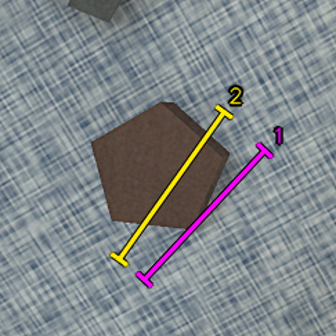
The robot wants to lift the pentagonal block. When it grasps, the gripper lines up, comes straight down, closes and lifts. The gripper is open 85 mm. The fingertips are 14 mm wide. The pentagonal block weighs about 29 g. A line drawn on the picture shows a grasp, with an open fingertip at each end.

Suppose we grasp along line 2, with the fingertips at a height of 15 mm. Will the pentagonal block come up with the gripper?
Yes
